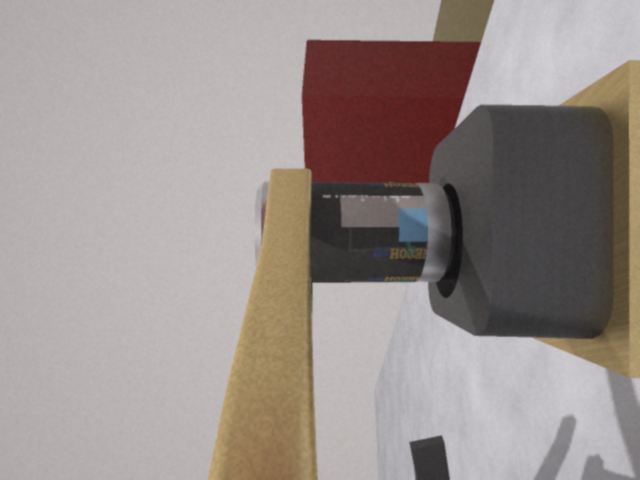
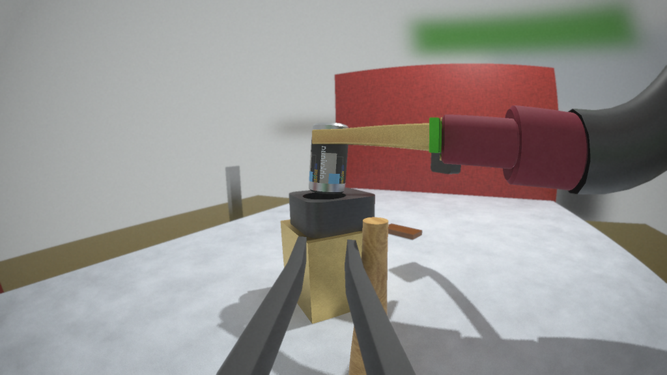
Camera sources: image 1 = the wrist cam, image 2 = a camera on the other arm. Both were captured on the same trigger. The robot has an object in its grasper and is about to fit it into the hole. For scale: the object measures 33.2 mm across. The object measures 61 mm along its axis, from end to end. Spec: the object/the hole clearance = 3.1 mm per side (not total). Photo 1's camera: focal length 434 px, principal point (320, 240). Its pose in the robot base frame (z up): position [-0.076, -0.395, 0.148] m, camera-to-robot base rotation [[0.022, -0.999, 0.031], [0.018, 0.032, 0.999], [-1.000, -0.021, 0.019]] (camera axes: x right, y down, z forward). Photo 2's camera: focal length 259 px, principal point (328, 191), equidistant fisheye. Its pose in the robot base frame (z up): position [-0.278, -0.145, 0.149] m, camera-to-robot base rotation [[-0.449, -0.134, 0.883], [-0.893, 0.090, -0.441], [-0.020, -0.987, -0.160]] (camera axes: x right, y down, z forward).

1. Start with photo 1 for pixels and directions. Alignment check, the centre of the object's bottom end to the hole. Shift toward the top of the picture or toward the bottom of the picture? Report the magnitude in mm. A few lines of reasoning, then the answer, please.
Leading end at (439, 232), hole at (445, 240)
Gap along the axis ≈ 3.0 mm
Pushed straight in, it lands at (448, 233)
Its miss has a component of 7.6 px toward the top of the picture
Scale that way ≈ 2.93 px/mm
Offset = 7.6 / 2.93 = 2.6 mm
=> Down, 2.6 mm
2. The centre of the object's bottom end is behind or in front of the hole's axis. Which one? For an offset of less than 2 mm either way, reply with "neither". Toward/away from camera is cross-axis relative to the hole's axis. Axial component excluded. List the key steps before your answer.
Photo 1: leading end at (439, 232), hole at (445, 240)
Photo 2: leading end at (326, 191), hole at (324, 195)
Let g be the gap along the axis, d the offset away from photo 1's camera, and s the offset downward in photo 1
s ≈ -2.6 mm
In photo 1 it looks 2.1 mm out along the axis: 0.97 g + 0.26 d = 2.1
In photo 2 it looks 2.1 mm across the axis (right is positive): -0.92 d + 0.39 s = 2.1
Solving: g = 3.1 mm, d = -3.4 mm
=> In front
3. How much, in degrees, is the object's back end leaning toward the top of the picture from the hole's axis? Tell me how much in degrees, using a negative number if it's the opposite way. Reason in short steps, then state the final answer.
Leading end at (439, 232)
50 mm back along its center line: (290, 232)
If it were straight, that would be at (291, 229)
The difference has a component of 2.9 px toward the bottom of the picture
At about 2.98 px/mm, that's 2.9 / 2.98 = 1.0 mm
Its back end leans asin(1.0 / 50) = 1° that way, so its leading end points toward the top of the picture
=> -1
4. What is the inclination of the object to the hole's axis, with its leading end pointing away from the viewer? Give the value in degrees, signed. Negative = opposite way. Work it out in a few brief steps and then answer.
If it were straight, the object would be seen about 76° from end-on
It's seen about 71° from end-on
Its back end leans 76 - 71 = 5° toward the viewer, so its leading end points away from the viewer
=> 5
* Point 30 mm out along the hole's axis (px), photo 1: (358, 238)
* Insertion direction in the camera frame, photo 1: [1.00, 0.02, -0.02]
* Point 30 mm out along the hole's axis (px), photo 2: (323, 162)
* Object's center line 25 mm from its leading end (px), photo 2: (328, 164)
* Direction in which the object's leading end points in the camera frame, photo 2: [-0.07, 0.99, 0.14]
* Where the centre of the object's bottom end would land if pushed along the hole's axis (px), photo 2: (326, 194)
